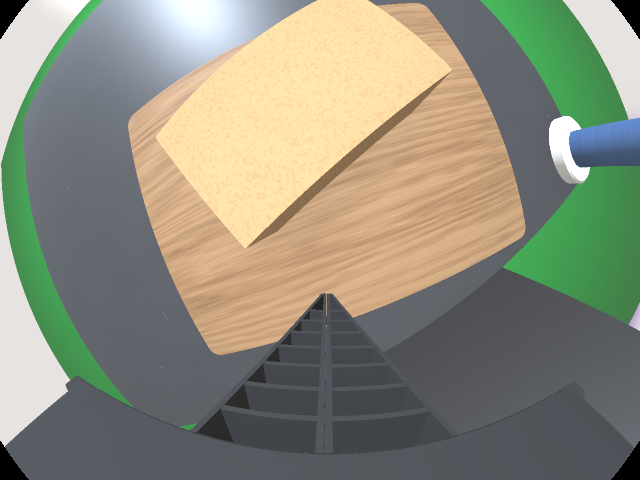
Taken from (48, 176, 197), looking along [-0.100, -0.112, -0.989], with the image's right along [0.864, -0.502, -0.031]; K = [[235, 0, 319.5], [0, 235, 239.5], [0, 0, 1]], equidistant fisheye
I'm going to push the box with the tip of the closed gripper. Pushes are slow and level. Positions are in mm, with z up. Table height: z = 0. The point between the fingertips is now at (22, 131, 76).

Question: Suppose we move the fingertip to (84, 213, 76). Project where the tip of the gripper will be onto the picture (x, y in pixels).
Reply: (349, 114)

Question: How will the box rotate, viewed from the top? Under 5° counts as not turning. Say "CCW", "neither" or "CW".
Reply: CCW

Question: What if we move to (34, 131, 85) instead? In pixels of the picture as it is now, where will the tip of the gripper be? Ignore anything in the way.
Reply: (347, 297)

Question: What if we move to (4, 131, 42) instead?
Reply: (304, 293)
